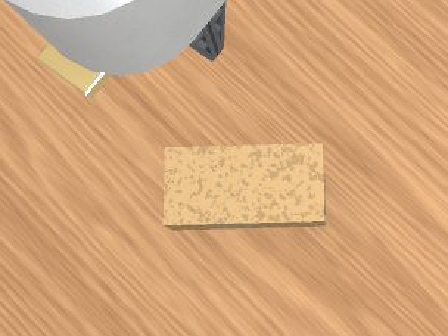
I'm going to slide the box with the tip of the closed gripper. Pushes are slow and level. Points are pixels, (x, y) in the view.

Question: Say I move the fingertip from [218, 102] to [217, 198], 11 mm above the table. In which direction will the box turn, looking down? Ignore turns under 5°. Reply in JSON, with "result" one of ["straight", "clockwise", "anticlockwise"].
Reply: {"result": "anticlockwise"}
